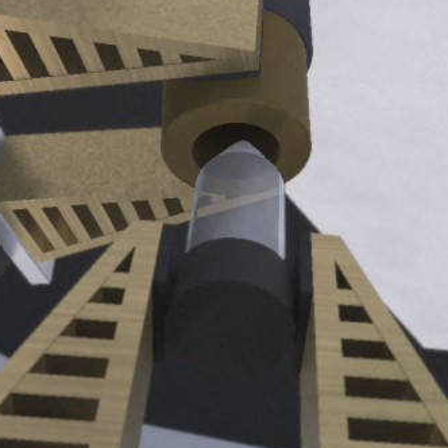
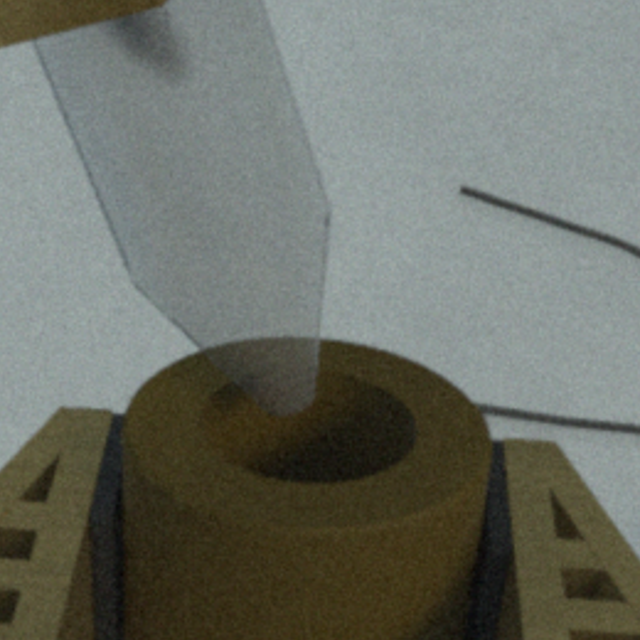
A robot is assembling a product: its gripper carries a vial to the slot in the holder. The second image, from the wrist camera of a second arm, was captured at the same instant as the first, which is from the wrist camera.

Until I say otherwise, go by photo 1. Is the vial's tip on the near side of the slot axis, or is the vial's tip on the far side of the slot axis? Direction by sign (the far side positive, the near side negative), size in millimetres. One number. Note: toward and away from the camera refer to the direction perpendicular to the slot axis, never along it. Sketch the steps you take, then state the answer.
Photo 1: tip at (243, 149), slot at (236, 152)
Photo 2: tip at (289, 402), slot at (308, 422)
Let g be the gap along the axis, d the offset away from photo 1's camera, and s the offset to the right in photo 1
s ≈ 1.3 mm
In photo 1 it looks -0.5 mm out along the axis: 0.78 g + 0.63 d = -0.5
In photo 2 it looks -1.6 mm across the axis (right is positive): 0.99 d + 0.17 s = -1.6
Solving: g = 0.8 mm, d = -1.8 mm
Answer: -1.8

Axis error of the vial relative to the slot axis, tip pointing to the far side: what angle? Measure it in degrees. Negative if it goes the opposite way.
+21

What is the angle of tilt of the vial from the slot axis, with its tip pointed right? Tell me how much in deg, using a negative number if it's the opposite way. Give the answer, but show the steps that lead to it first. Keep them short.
Tip at (243, 149)
50 mm back along its center line: (230, 320)
If it were straight, that would be at (246, 387)
The difference has a component of 14.9 px left
At about 6.32 px/mm, that's 14.9 / 6.32 = 2.4 mm
Its rear end leans asin(2.4 / 50) = 3° that way, so its tip points right
Answer: +3
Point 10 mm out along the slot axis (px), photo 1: (236, 194)
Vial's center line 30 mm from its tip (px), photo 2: (156, 45)
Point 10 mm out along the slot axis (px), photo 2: (316, 311)
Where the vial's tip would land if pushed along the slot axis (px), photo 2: (289, 411)
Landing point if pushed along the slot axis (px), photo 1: (242, 146)

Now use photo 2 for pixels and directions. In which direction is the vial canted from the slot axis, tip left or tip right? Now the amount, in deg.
Right, 21°

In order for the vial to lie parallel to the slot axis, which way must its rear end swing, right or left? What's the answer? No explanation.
Right
